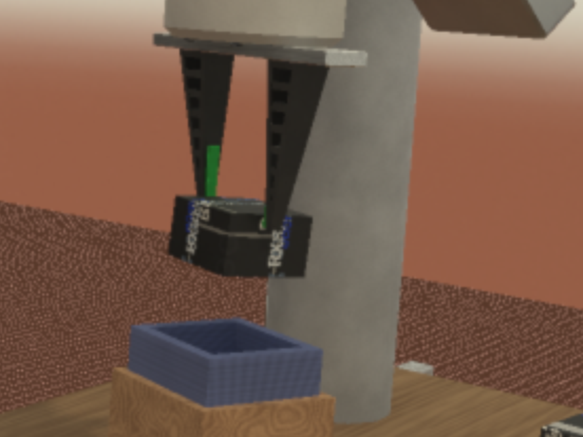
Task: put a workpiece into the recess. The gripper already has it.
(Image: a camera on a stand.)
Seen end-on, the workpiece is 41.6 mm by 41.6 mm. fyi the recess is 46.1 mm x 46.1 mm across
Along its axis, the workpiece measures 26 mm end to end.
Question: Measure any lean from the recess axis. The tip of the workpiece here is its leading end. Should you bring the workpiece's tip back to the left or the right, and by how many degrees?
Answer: The right, 3°

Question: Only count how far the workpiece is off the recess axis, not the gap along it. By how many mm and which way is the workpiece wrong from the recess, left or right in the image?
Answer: 1.8 mm right

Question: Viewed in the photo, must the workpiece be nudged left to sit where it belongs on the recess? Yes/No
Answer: Yes

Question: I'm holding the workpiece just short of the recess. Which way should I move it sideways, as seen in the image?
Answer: Left.
